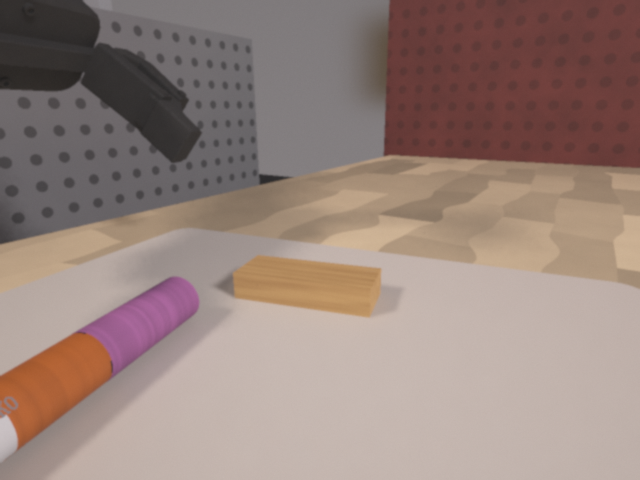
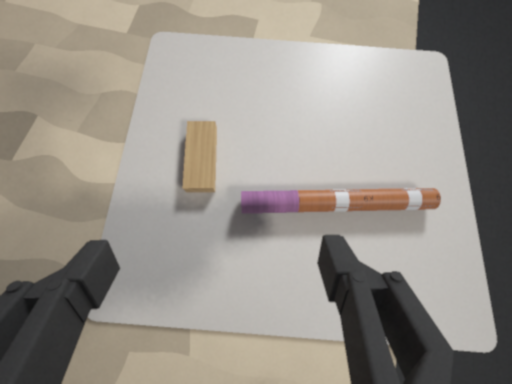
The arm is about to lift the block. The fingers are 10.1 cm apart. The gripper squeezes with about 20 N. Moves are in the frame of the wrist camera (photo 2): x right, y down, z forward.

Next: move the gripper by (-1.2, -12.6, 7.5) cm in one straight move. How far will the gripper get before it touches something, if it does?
All the way
